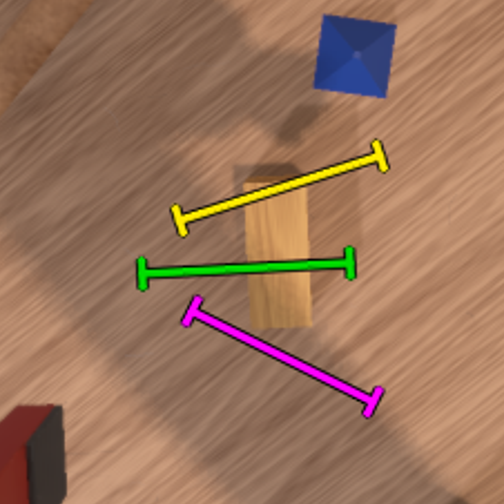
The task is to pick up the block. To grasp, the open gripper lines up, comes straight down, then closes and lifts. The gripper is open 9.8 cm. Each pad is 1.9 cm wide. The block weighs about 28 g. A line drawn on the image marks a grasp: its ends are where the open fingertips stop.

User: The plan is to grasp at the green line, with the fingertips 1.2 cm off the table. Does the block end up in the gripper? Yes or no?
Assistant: Yes
